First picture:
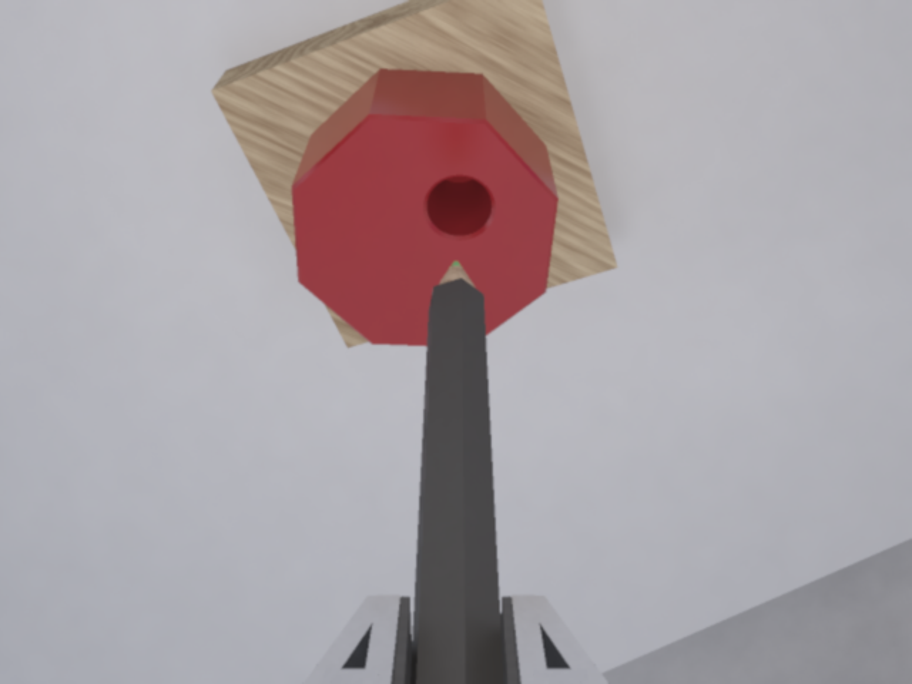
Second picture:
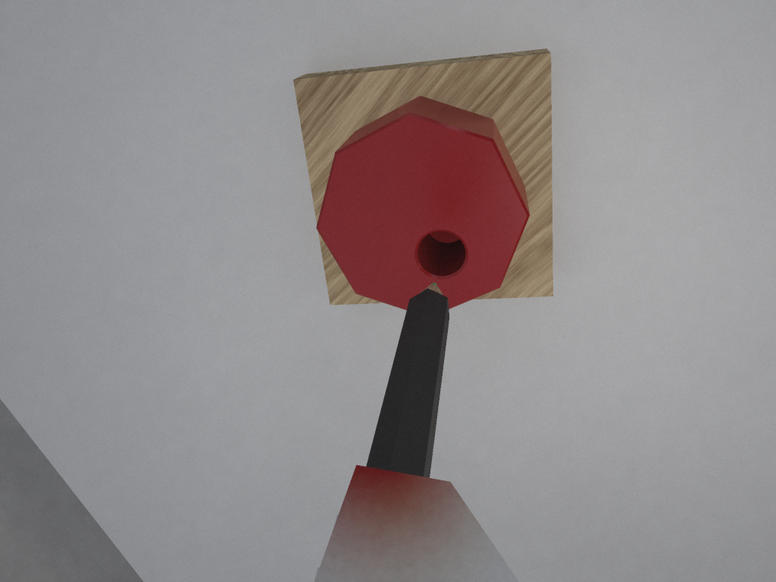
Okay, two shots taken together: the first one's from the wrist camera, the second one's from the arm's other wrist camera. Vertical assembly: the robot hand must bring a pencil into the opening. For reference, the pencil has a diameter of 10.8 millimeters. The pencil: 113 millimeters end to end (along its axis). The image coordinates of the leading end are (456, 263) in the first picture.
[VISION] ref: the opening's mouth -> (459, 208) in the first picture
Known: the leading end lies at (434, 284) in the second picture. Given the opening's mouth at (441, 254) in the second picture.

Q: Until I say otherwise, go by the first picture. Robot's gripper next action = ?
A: It's lined up and straight, so guide it straight in.
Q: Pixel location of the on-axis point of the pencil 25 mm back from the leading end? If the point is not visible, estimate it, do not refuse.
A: (456, 336)
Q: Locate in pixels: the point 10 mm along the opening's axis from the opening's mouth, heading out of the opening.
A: (459, 229)
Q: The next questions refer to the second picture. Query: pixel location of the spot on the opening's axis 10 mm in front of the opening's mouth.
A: (438, 267)
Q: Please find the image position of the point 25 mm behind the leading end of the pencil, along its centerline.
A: (425, 328)
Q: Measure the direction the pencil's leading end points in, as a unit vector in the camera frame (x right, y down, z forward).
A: [0.14, -0.42, 0.90]
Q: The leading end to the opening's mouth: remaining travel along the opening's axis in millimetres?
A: 23 mm
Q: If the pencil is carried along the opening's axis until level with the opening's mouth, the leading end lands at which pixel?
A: (440, 252)
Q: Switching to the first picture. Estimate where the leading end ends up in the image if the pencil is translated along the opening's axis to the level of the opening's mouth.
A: (456, 210)
